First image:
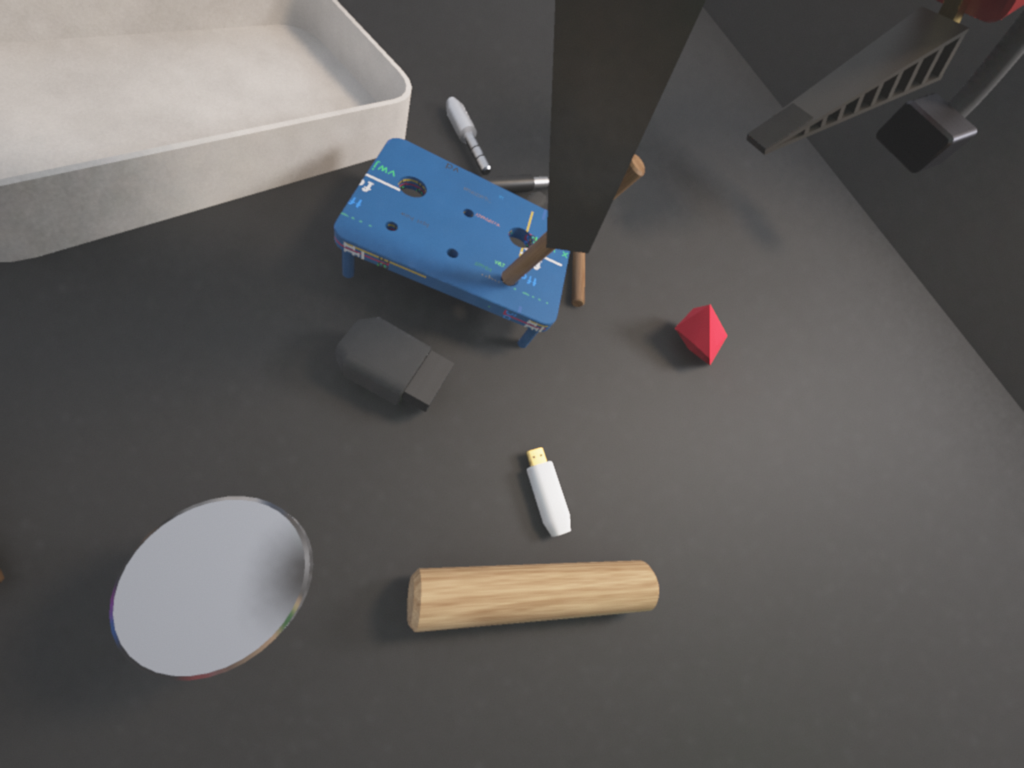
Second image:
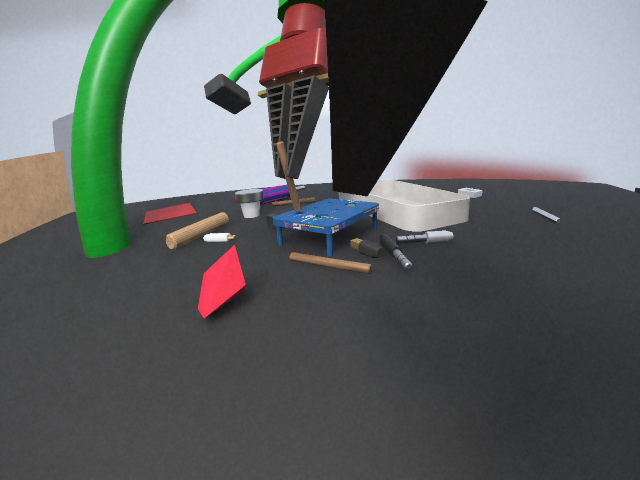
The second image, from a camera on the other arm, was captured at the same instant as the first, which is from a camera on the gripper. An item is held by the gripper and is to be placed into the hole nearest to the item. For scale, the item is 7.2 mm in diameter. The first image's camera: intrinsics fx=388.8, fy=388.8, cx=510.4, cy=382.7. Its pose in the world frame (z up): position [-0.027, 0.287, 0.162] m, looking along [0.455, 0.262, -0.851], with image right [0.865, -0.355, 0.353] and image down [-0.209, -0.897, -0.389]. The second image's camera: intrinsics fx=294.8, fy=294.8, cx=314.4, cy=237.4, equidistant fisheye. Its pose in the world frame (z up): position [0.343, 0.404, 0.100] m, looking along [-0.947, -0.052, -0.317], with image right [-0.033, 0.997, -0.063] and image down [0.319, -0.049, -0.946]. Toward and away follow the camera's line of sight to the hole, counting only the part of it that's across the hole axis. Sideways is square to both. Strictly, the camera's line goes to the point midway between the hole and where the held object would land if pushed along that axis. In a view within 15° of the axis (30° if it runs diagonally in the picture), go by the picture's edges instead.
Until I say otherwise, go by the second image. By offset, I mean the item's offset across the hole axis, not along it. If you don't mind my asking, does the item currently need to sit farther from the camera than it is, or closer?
closer
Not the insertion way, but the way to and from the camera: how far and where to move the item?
2.6 mm closer to the camera
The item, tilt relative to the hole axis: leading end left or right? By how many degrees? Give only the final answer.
Right, 10°
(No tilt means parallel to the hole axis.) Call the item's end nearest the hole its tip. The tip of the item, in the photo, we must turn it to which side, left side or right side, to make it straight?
left
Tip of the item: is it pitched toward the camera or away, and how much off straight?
Away, 10°
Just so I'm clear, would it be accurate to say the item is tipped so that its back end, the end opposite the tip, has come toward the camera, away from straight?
Yes
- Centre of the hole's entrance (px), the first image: (509,278)
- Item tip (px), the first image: (507,278)
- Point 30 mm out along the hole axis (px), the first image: (536,229)
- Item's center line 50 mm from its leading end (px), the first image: (589,206)
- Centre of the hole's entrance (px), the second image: (299,213)
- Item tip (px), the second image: (298,210)
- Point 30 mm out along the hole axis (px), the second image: (297,183)
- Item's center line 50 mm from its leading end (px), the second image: (285,162)
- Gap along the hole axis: 2.3 mm
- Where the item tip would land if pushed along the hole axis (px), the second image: (298,212)
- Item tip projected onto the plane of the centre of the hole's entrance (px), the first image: (505,281)
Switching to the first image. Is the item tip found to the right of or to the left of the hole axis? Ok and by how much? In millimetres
Left, 0.6 mm
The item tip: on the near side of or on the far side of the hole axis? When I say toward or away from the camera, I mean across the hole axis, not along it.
Near side
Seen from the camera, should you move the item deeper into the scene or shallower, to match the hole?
Deeper
